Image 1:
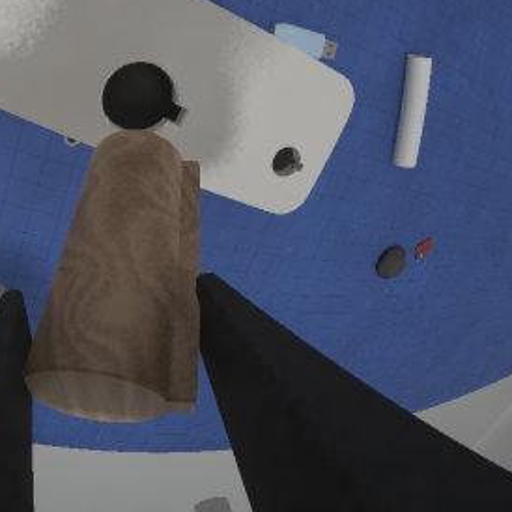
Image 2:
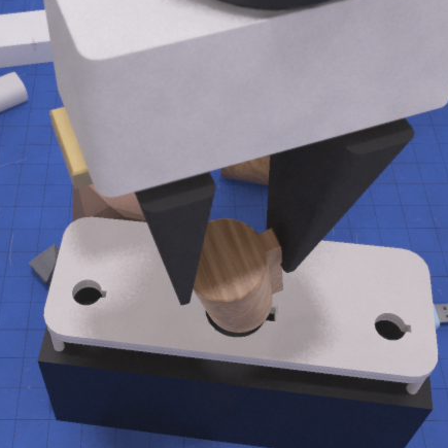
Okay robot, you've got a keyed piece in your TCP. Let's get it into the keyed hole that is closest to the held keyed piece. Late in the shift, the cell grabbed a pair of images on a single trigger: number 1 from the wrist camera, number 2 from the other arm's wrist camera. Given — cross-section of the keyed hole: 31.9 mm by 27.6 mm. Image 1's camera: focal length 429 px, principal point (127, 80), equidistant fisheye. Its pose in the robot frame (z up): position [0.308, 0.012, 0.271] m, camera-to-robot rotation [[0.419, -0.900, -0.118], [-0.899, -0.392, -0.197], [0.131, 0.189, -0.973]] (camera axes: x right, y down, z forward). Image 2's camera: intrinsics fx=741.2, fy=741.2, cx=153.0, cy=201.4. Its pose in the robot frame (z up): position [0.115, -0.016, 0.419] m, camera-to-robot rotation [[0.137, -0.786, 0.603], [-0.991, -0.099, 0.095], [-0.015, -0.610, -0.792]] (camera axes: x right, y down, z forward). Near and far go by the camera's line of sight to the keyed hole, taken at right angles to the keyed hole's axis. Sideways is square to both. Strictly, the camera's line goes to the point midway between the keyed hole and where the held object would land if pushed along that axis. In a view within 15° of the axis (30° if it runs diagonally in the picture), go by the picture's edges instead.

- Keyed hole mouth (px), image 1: (140, 99)
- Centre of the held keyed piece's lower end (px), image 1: (137, 167)
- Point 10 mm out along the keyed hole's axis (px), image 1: (144, 106)
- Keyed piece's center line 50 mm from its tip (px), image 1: (111, 311)
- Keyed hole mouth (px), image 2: (235, 309)
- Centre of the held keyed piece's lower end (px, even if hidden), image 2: (238, 299)
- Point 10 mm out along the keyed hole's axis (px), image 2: (237, 297)
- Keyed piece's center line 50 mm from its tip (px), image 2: (229, 272)
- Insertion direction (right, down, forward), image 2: [0.02, 0.61, 0.79]
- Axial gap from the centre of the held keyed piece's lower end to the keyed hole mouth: 0.033 m
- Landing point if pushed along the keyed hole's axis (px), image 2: (233, 336)
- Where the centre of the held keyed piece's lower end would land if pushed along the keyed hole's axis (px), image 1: (123, 133)

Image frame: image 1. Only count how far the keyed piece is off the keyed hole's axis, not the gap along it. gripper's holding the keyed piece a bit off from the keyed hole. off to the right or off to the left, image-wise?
to the left

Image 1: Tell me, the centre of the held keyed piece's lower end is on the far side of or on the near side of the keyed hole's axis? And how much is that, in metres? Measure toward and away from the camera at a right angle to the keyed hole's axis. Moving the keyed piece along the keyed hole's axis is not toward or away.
Far side, 0.008 m

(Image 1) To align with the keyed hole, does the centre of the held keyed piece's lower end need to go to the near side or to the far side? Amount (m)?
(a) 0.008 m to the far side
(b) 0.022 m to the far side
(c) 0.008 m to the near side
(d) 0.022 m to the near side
c

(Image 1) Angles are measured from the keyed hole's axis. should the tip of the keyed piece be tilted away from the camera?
yes

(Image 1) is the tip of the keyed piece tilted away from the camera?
no

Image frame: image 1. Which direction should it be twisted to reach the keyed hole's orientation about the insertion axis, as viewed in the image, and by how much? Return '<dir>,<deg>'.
clockwise,27

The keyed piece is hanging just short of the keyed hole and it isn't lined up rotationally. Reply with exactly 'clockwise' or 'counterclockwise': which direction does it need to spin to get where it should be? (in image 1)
clockwise

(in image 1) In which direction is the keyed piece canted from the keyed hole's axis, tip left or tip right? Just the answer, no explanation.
Right

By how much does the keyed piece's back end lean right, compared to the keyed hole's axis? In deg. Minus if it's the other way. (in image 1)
-20

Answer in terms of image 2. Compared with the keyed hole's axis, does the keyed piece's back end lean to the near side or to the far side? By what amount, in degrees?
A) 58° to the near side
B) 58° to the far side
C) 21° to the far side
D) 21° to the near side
D
